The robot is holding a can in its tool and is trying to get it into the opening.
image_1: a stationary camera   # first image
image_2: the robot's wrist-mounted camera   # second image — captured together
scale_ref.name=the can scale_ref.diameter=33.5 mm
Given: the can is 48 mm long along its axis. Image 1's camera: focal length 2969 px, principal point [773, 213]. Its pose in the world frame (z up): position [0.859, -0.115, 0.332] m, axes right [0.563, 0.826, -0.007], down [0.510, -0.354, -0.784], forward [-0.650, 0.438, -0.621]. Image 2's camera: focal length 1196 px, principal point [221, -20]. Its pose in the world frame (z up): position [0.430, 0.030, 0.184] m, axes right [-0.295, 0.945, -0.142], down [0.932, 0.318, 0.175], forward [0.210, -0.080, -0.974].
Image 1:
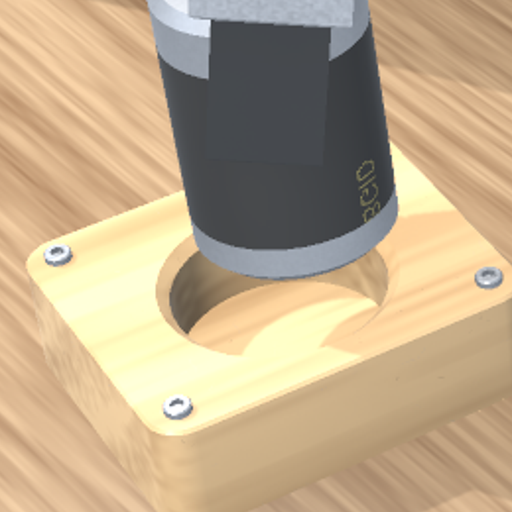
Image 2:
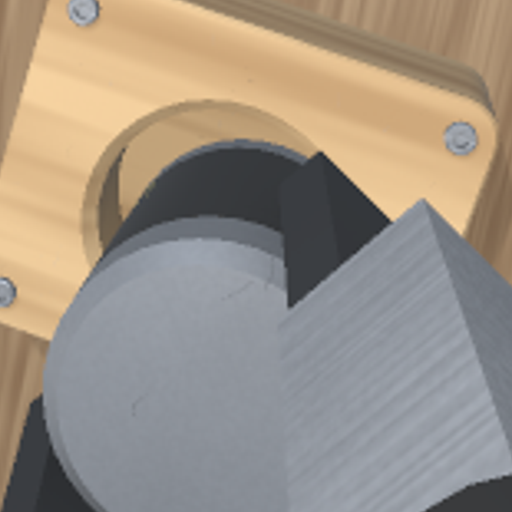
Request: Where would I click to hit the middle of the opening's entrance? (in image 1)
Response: [278, 278]
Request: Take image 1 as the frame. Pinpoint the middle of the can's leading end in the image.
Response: [298, 228]
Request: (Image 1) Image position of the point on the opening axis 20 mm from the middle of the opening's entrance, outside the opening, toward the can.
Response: [264, 182]
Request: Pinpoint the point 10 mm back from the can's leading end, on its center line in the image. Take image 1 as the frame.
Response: [289, 177]
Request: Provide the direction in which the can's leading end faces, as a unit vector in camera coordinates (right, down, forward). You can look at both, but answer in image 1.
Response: [0.05, 0.83, 0.56]
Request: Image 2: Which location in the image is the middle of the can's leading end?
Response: [246, 254]
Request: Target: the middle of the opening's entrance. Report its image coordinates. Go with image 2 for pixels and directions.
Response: [214, 232]
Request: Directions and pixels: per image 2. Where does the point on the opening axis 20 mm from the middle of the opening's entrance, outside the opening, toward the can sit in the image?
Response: [191, 291]
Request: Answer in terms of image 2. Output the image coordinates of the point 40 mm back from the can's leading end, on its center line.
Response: [212, 375]
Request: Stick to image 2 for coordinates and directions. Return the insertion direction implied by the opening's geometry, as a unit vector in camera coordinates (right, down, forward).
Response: [0.14, -0.18, 0.97]
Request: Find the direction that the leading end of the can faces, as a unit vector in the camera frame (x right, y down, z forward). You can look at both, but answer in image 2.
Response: [0.11, -0.09, 0.99]
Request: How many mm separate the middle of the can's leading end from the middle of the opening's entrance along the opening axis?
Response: 7.0 mm
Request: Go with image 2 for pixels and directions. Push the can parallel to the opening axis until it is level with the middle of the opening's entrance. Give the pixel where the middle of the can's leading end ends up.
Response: [252, 234]
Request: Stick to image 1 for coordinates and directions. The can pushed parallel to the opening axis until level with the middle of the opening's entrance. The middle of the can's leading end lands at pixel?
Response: [302, 261]
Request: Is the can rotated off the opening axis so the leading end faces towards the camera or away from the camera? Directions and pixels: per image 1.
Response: Towards
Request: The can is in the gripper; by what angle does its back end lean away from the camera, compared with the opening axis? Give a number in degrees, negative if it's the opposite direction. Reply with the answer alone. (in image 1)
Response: 5
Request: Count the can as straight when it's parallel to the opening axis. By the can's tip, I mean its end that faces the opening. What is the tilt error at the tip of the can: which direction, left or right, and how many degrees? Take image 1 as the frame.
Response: Right, 2°
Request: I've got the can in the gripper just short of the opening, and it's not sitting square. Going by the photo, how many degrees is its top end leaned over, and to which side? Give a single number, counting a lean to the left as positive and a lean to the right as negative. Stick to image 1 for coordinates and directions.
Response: 2°
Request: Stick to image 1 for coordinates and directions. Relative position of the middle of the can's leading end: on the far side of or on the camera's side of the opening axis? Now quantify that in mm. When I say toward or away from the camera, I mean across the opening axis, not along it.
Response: Far side, 3.5 mm
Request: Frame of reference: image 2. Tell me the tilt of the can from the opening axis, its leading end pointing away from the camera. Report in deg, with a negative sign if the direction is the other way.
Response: 5
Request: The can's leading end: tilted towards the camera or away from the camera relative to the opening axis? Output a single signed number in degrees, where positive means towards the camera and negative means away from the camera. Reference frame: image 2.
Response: -5
